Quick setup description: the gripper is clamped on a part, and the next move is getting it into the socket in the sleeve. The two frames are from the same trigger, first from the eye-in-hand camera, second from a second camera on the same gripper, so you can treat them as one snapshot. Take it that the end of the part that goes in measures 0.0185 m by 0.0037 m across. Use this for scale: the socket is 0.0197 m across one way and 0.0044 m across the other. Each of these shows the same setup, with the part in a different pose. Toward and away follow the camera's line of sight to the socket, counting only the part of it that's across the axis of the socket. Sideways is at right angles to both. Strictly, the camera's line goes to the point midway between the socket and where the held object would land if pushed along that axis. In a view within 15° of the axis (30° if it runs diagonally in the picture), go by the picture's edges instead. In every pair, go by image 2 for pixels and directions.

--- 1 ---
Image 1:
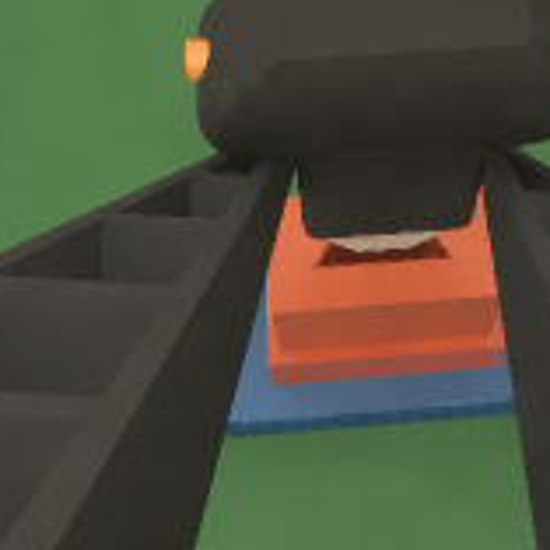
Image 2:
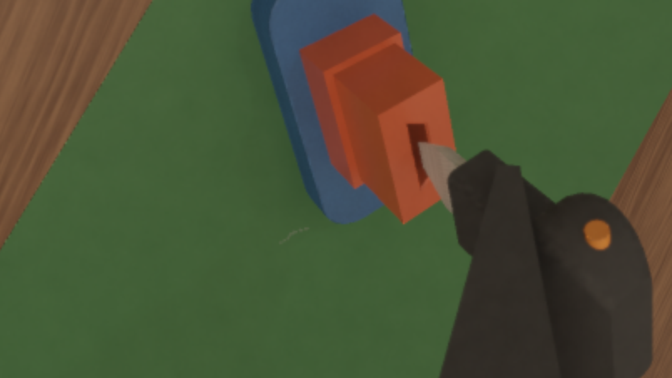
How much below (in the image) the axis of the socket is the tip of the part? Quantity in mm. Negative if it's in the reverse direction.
-0.1
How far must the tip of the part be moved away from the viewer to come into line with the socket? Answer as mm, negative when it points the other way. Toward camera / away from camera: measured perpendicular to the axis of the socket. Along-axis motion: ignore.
0.0
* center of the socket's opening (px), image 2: [422, 152]
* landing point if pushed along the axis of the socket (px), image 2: [423, 152]

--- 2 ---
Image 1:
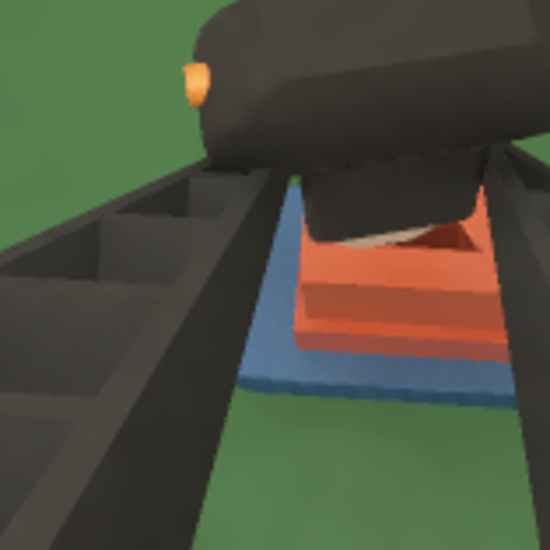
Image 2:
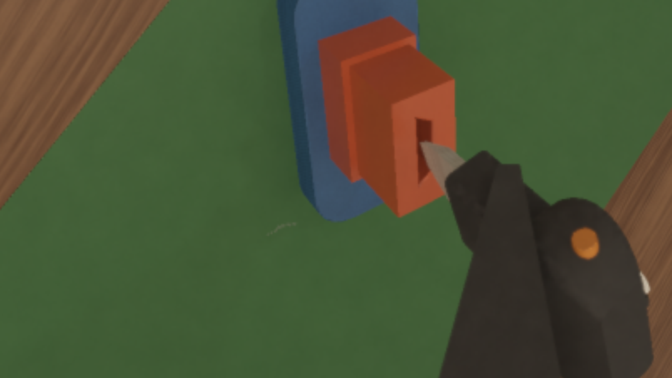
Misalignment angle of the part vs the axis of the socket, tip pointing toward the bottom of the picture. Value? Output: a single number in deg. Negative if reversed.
0
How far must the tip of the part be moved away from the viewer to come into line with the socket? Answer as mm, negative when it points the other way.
5.6
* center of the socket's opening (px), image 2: [426, 149]
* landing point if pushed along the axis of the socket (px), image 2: [413, 139]

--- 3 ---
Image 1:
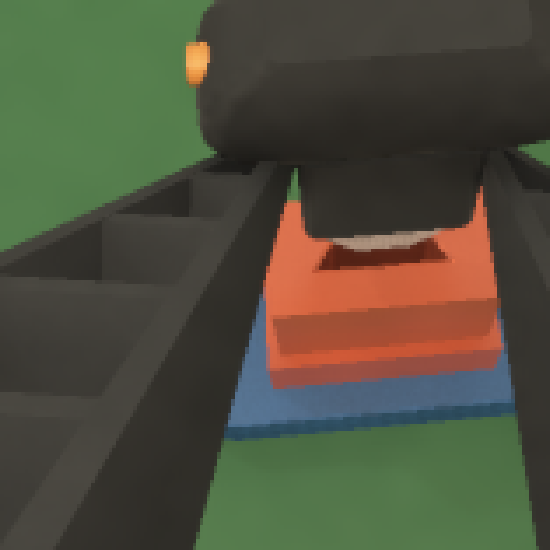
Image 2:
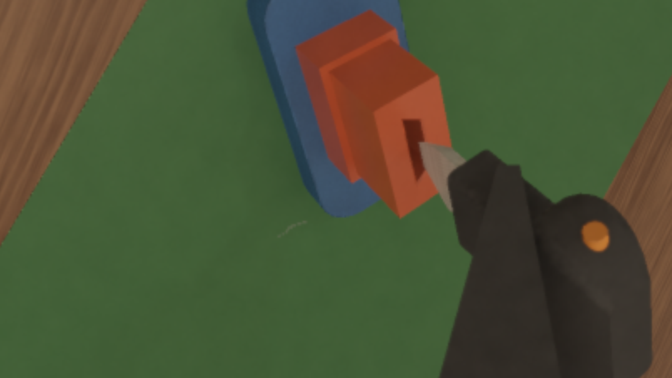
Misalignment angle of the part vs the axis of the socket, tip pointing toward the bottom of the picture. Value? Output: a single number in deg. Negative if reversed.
0
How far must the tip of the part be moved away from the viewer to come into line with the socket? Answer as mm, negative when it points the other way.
-0.2
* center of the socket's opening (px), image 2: [418, 148]
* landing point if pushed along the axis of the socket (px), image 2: [419, 148]

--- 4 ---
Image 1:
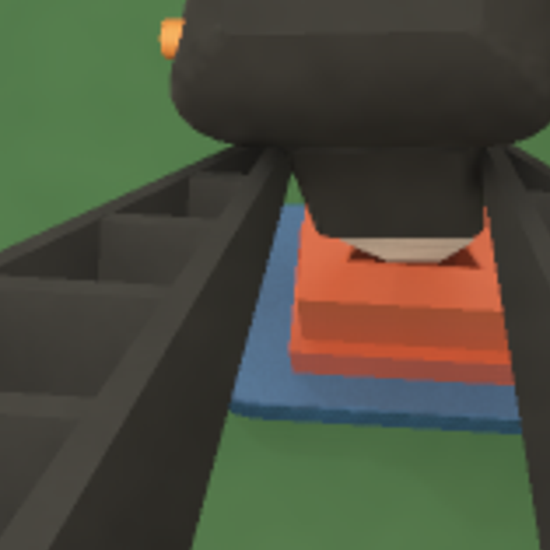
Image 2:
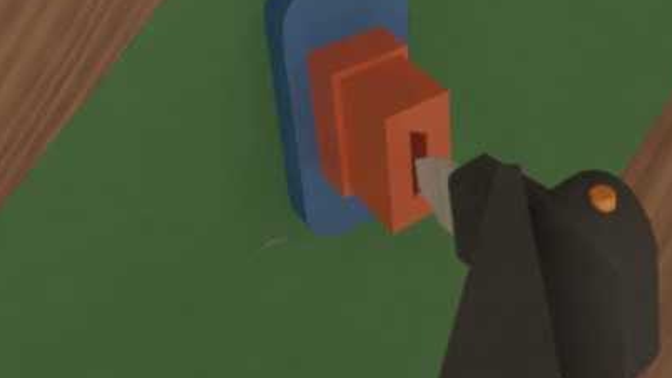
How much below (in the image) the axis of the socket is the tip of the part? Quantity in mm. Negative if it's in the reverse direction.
1.7
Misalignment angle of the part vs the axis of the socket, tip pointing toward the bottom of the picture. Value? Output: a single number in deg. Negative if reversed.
7
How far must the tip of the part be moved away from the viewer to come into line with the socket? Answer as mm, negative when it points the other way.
1.2
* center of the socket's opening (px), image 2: [420, 163]
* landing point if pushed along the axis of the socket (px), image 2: [413, 166]

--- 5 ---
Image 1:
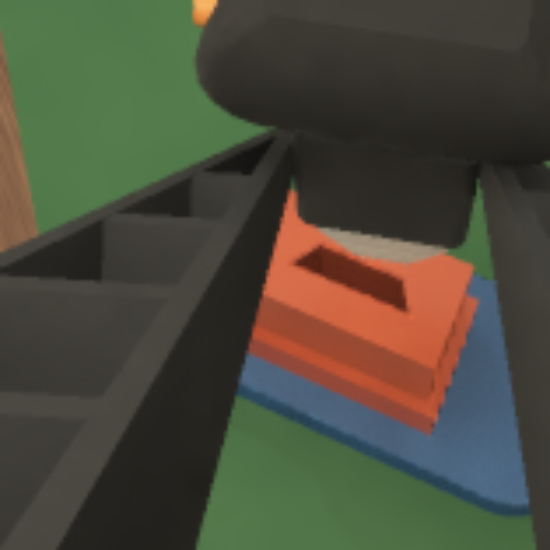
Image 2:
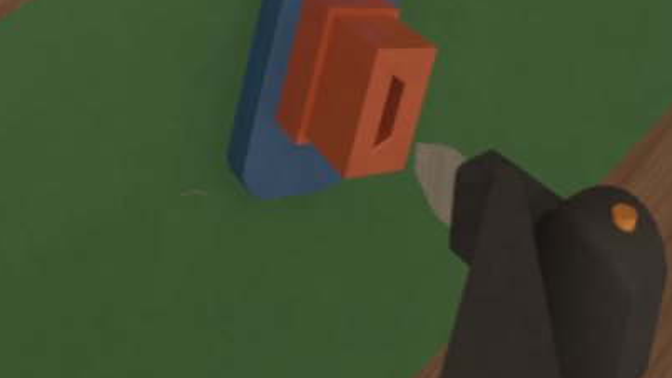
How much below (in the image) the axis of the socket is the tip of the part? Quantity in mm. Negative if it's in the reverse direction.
3.5
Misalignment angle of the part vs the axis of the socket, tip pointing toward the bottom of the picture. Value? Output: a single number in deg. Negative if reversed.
2
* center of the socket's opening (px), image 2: [391, 112]
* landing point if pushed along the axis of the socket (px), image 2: [387, 128]

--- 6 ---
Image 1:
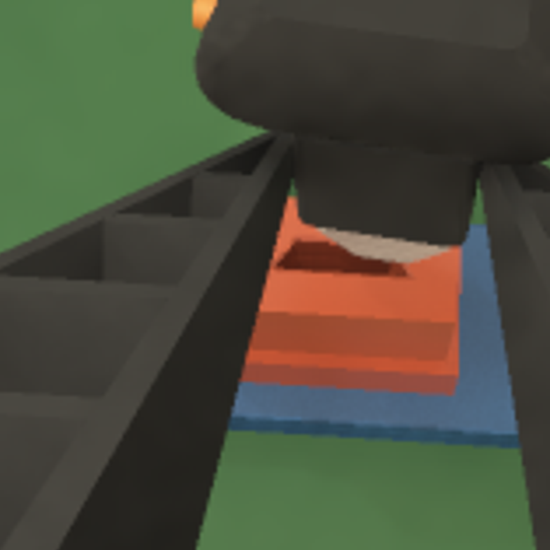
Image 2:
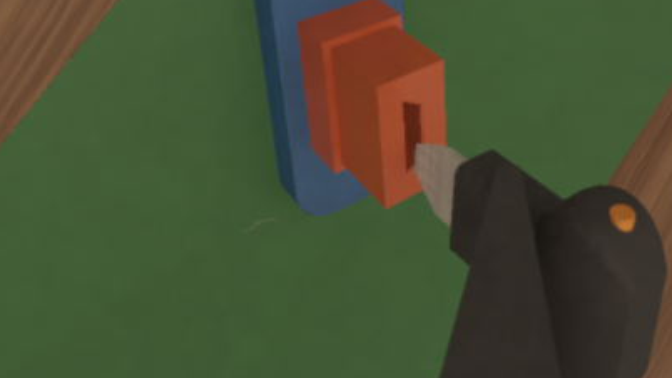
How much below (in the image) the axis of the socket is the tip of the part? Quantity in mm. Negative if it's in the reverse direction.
2.9
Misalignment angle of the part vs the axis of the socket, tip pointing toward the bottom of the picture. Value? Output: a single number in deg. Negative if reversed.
2
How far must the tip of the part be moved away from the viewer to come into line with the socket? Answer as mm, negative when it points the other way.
-5.2
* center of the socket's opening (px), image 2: [414, 135]
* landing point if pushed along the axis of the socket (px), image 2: [417, 155]
